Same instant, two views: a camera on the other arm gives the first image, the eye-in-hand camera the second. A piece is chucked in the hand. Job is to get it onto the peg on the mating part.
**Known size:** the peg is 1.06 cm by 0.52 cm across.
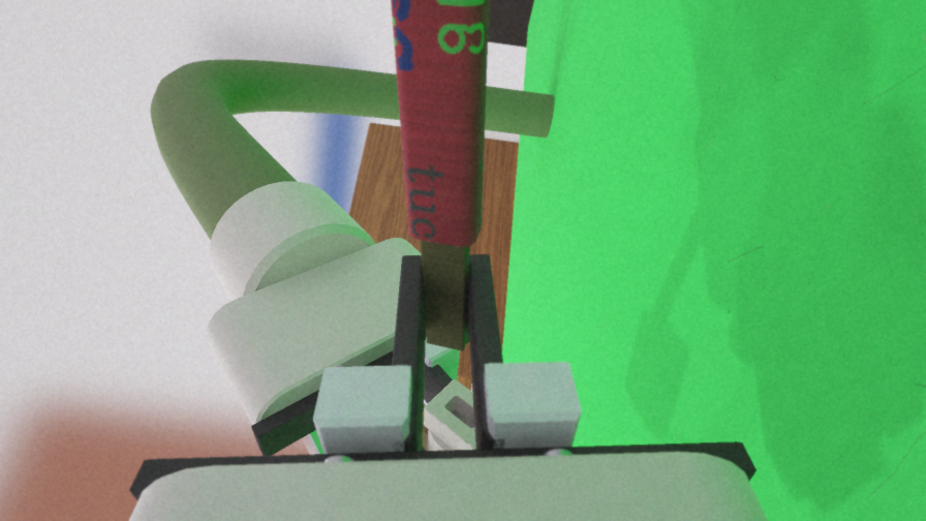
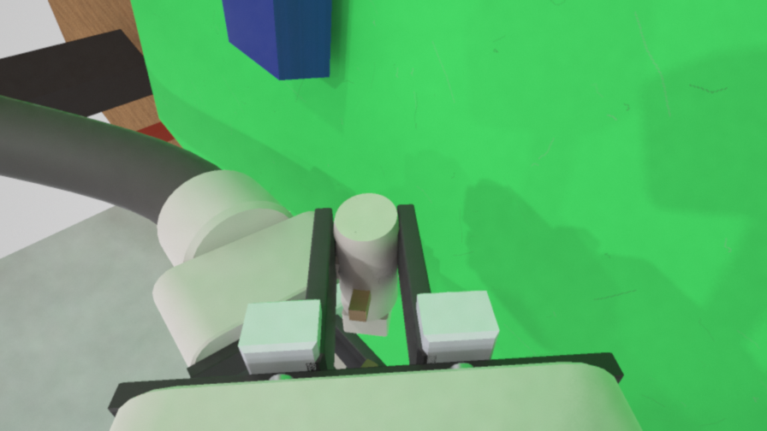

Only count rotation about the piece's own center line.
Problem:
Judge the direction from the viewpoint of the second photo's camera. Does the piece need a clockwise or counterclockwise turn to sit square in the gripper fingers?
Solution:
Counterclockwise
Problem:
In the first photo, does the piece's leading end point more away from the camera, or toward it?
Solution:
Toward
